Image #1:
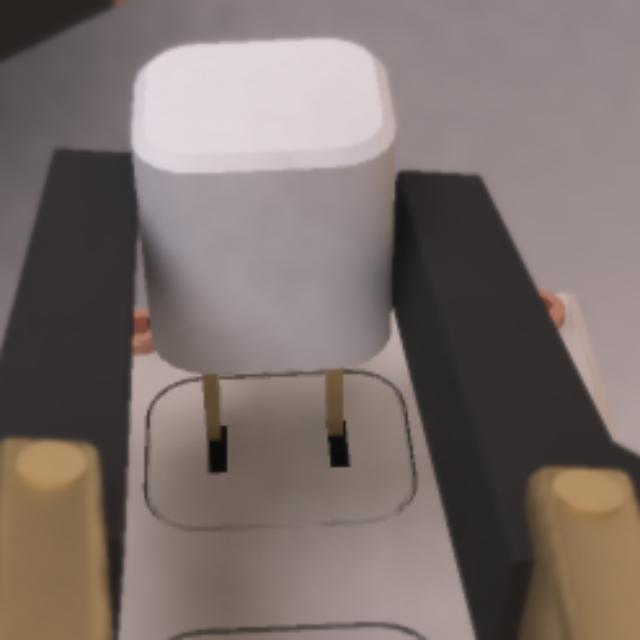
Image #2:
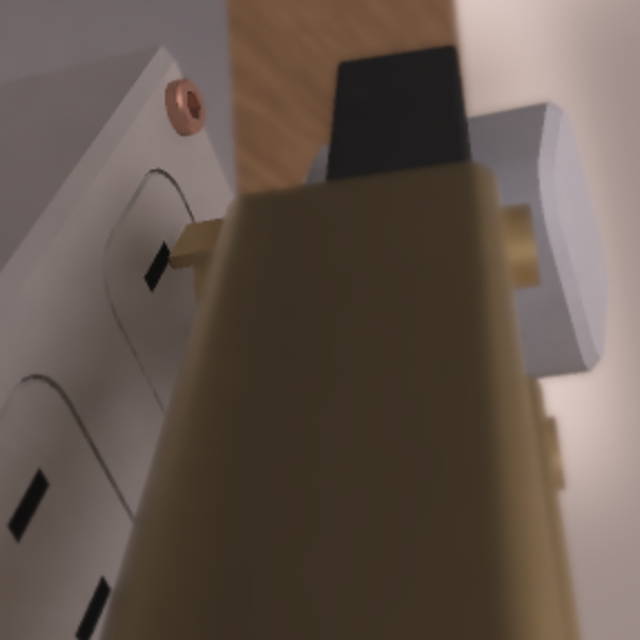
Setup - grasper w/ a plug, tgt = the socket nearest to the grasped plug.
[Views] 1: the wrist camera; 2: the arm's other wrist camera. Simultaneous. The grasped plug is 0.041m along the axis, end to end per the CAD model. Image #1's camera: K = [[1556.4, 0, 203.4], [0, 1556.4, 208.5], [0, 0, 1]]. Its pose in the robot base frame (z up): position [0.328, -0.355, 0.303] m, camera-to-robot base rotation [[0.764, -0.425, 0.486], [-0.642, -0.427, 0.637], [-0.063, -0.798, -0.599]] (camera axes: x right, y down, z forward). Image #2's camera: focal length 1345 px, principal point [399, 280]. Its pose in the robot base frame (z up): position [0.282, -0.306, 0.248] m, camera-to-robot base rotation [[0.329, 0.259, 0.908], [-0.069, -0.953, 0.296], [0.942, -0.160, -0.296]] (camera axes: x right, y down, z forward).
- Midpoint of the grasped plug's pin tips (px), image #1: [273, 418]
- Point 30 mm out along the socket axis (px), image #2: [457, 269]
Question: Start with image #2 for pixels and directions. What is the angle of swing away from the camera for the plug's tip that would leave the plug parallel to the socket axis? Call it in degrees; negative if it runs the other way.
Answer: 0
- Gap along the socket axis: 1.3 mm
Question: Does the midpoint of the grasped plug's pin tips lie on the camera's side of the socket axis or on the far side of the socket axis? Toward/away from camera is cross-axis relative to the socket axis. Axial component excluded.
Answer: Far side
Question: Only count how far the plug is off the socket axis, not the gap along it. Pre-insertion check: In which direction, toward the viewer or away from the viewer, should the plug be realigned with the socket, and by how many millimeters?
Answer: Toward the viewer, 2.2 mm
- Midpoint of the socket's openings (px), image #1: [277, 446]
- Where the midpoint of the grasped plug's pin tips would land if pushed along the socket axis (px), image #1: [274, 427]
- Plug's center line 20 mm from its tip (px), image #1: [268, 273]
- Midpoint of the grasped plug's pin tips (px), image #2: [199, 297]
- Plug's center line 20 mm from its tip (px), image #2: [378, 267]
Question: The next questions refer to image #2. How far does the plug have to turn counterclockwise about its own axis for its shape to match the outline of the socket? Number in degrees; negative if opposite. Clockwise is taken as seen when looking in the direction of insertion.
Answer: 0
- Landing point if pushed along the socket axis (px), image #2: [188, 299]
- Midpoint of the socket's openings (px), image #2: [181, 316]
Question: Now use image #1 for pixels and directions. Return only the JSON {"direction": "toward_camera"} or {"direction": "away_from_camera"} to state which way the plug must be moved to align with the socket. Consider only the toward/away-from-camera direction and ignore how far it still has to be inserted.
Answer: {"direction": "toward_camera"}
